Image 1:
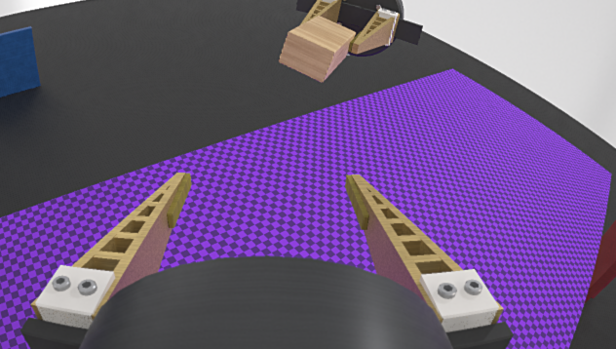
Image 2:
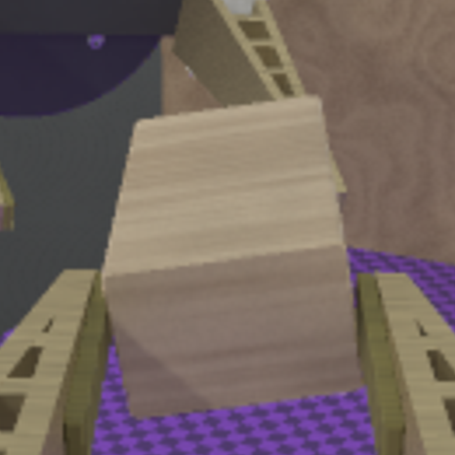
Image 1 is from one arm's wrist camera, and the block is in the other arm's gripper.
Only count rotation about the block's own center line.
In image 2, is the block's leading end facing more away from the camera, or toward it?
Away
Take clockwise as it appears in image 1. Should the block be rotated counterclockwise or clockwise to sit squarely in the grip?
Counterclockwise
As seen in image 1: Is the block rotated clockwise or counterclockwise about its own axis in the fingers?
Clockwise
